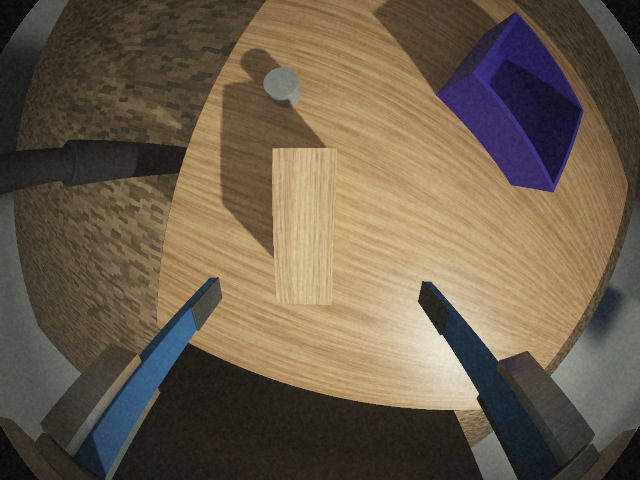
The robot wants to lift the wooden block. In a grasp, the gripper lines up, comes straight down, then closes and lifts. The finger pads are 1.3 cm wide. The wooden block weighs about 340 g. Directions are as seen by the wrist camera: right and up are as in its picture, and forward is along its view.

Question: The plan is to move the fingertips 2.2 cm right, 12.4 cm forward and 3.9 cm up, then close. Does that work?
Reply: No.

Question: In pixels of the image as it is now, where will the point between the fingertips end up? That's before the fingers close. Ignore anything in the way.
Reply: (340, 228)

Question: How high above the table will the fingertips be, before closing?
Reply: 3.2 cm
